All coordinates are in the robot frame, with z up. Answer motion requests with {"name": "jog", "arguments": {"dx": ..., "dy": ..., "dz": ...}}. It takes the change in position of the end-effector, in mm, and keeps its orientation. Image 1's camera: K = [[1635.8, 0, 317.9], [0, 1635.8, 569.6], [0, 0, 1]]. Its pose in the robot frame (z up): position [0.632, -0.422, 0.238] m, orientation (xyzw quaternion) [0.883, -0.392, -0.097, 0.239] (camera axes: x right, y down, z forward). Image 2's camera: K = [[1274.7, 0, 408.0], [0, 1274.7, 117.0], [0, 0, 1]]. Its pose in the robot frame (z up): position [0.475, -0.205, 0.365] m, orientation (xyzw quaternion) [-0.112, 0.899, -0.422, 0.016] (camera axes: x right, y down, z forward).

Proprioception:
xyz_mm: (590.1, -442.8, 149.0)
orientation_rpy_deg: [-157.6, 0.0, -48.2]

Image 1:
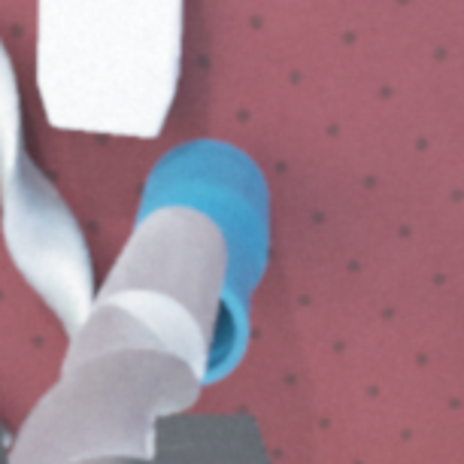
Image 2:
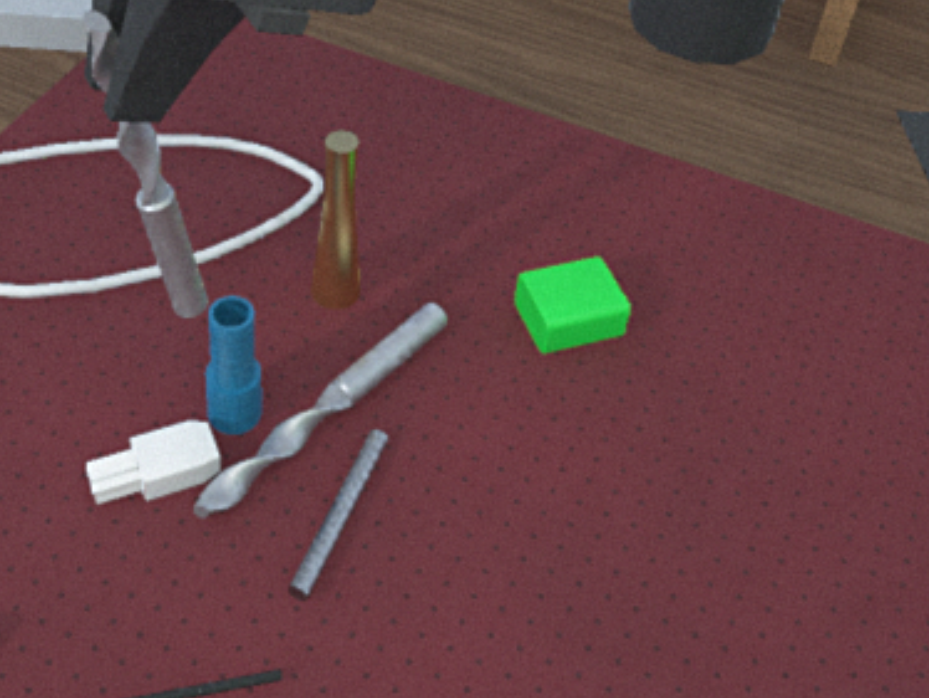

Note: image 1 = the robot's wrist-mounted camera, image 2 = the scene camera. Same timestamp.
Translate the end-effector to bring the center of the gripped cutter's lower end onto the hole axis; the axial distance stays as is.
{"name": "jog", "arguments": {"dx": -9.7, "dy": -8.8, "dz": 0.0}}
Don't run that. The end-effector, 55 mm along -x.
{"name": "jog", "arguments": {"dx": -55.0, "dy": 0.0, "dz": 0.0}}
